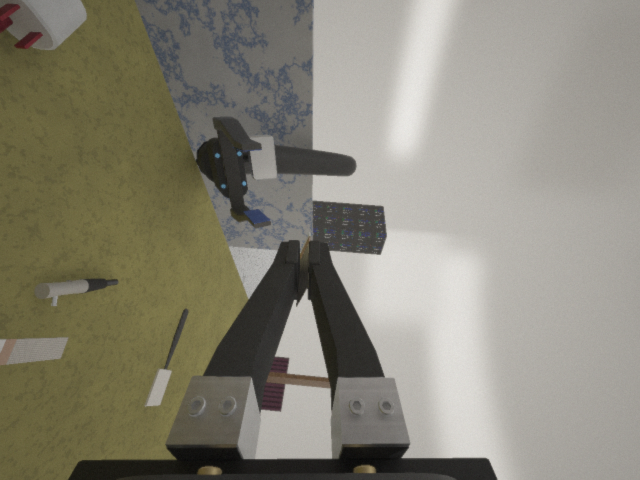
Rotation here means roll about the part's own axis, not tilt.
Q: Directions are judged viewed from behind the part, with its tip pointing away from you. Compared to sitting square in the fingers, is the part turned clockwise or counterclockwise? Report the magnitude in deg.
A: clockwise, 21 degrees
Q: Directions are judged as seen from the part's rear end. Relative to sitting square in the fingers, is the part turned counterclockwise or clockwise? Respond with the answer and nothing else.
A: clockwise
